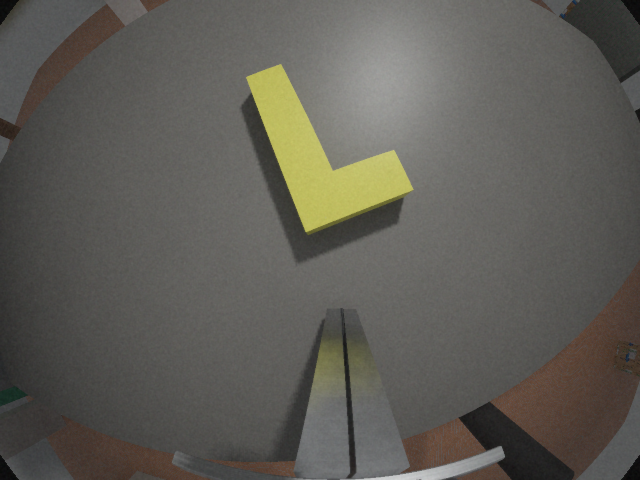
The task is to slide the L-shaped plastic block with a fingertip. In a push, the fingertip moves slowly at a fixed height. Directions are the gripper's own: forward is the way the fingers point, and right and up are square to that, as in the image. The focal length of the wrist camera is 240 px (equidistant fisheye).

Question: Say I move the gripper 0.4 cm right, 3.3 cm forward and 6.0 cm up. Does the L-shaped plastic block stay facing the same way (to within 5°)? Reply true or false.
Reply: false
